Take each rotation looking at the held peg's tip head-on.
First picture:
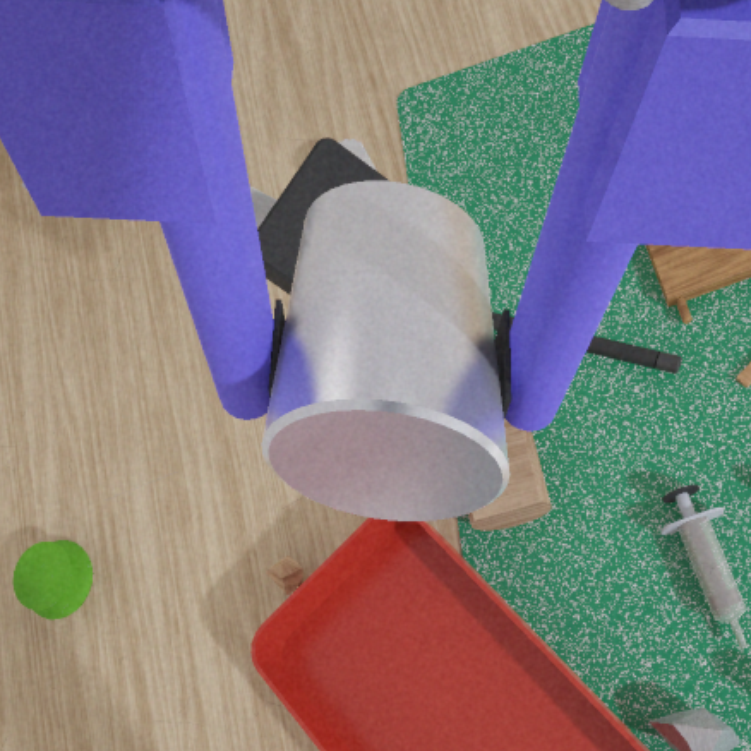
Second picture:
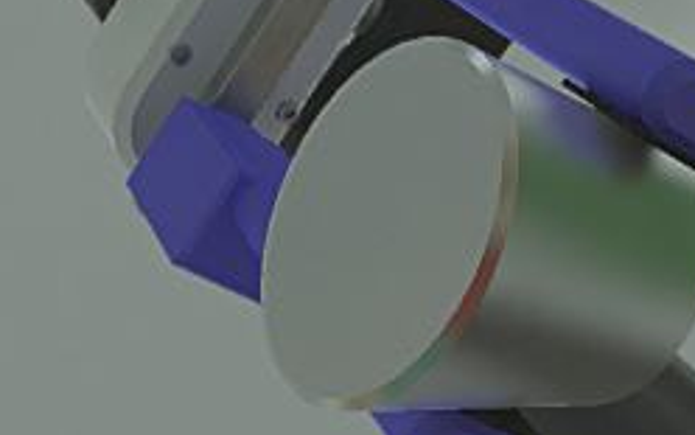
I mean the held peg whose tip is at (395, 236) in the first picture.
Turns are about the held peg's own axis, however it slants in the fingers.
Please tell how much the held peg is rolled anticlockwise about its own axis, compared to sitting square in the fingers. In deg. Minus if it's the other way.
9
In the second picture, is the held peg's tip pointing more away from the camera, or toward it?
toward
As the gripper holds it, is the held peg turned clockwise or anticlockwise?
anticlockwise
